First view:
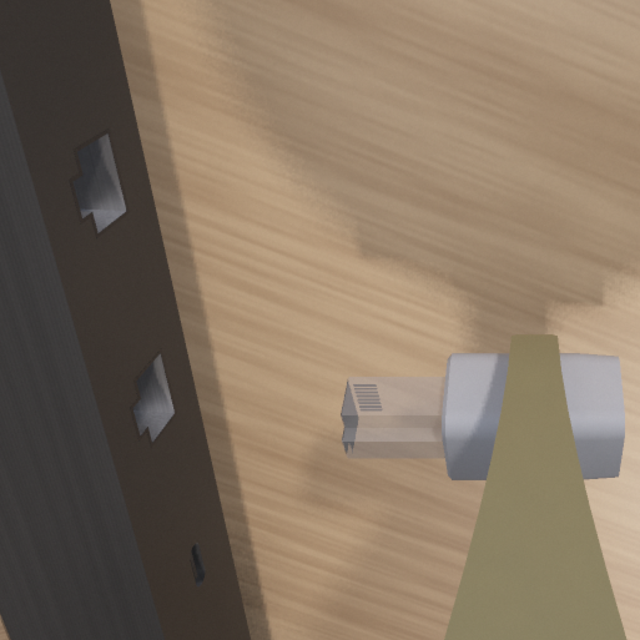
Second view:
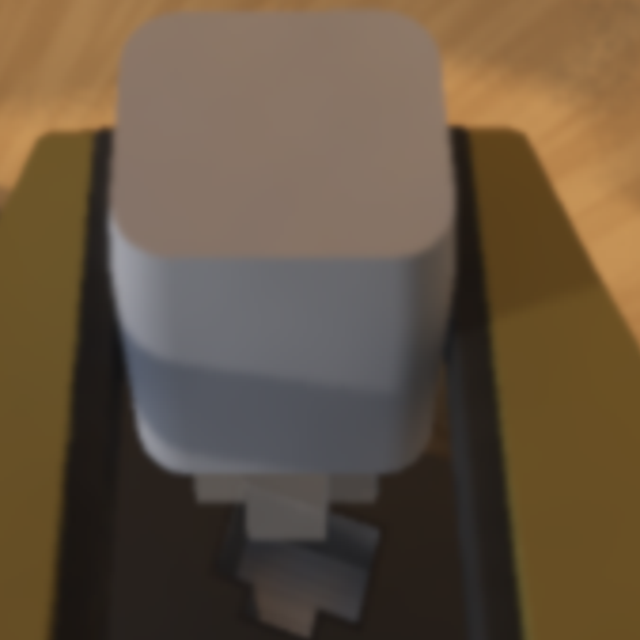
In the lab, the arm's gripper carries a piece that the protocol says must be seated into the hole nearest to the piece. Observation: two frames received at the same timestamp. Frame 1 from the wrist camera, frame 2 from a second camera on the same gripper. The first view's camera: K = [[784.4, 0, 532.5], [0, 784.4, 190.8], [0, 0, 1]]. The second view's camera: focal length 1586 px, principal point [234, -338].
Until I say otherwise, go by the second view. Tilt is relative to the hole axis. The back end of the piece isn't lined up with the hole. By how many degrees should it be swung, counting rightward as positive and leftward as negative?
-2°

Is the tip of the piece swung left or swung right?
It's swung left.

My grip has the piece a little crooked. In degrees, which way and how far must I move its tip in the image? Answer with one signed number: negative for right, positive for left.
-2°

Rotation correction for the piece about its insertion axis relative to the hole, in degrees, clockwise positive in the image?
+18

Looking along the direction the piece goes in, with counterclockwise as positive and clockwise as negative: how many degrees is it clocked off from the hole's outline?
18°

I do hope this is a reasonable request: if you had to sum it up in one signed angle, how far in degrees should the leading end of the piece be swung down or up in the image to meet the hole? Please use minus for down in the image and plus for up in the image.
+5°

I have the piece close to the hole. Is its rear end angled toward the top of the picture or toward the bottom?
Top

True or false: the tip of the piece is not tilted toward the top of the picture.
True

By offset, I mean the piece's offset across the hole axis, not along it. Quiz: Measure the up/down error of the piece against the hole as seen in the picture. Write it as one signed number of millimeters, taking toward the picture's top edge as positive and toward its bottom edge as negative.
-1.2 mm

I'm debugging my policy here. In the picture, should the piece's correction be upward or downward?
Upward
